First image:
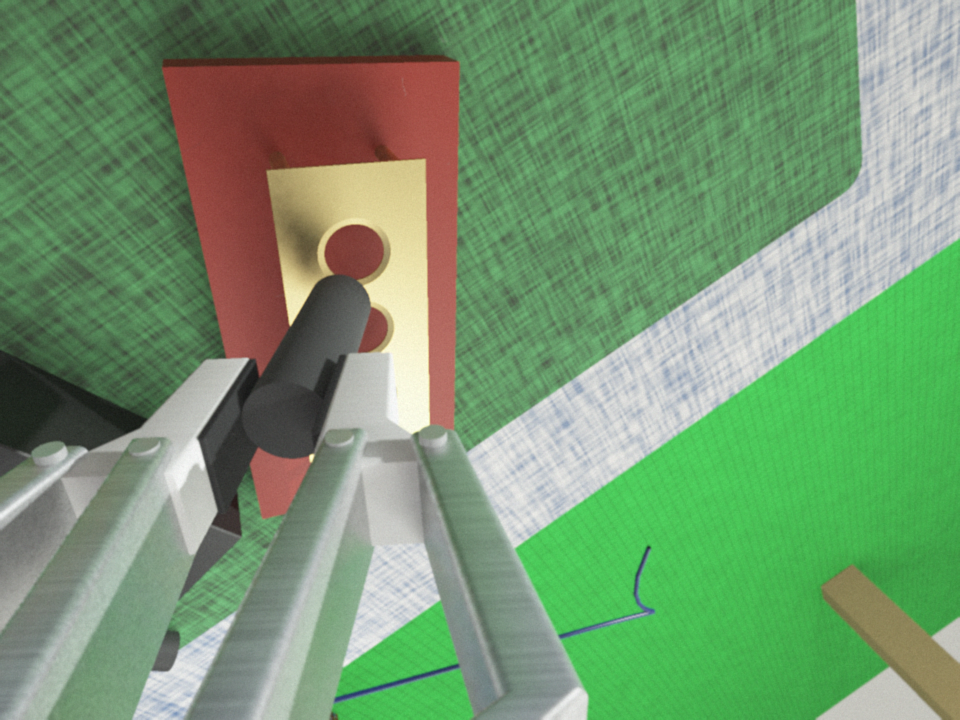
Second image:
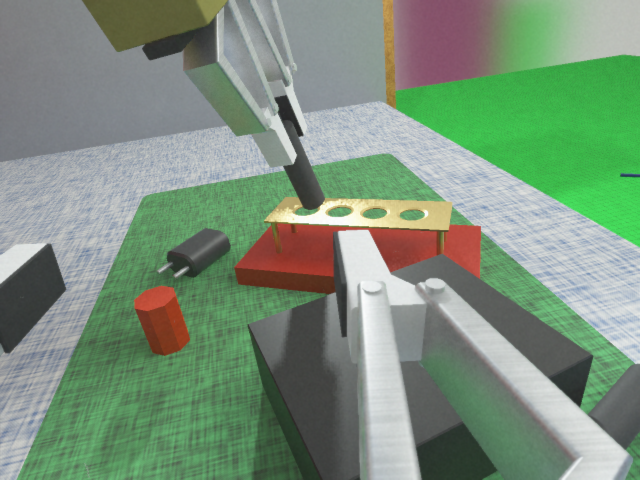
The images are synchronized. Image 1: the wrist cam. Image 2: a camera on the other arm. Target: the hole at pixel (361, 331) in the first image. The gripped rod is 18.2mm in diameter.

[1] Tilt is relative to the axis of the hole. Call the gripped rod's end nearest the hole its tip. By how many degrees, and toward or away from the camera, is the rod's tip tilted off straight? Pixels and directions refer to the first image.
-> 13 degrees, away from the camera.
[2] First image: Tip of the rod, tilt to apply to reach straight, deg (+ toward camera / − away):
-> 13°
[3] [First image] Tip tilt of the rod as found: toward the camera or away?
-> As found, the tip is tilted 13° away from the camera.
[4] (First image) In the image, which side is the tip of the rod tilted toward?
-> Right
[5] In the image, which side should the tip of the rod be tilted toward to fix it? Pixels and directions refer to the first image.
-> Left
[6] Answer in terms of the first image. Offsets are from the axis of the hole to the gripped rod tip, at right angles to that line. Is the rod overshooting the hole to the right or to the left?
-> left
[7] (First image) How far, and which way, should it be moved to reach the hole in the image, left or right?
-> 2 mm right
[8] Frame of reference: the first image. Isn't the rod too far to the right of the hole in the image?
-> No
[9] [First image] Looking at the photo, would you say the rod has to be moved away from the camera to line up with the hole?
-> Yes
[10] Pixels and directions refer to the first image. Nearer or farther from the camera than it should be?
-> nearer
